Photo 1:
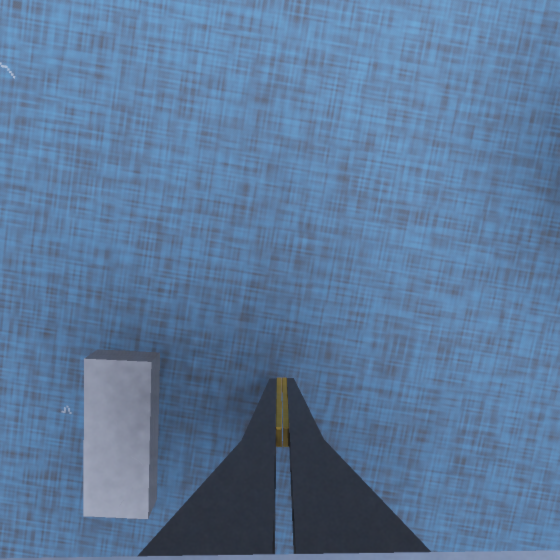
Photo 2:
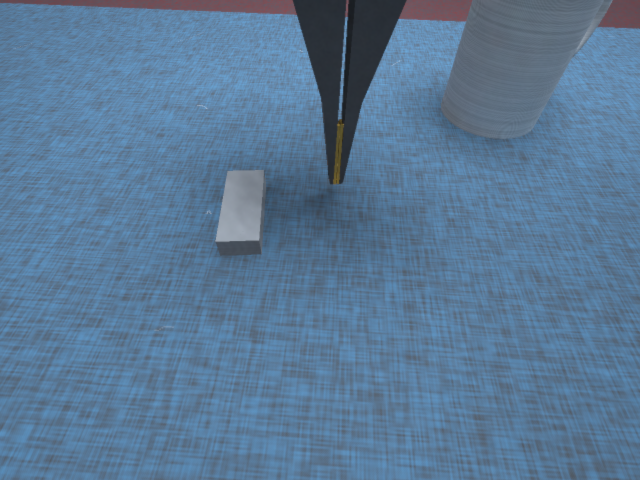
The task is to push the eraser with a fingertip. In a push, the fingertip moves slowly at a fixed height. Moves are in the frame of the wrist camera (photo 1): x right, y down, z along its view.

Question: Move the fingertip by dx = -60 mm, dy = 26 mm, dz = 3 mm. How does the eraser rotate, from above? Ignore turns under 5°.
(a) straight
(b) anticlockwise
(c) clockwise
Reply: c
